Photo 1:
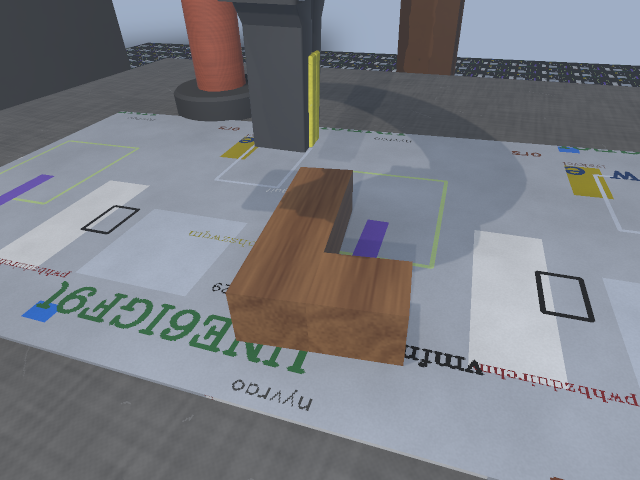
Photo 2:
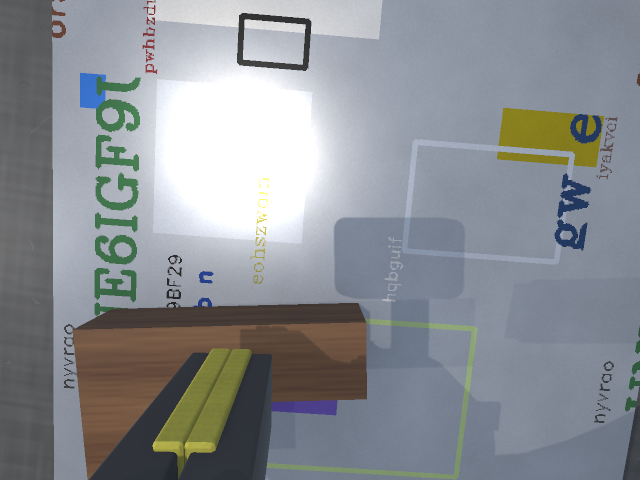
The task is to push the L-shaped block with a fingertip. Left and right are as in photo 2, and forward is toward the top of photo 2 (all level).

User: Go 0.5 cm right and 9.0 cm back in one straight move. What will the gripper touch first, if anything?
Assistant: Nothing
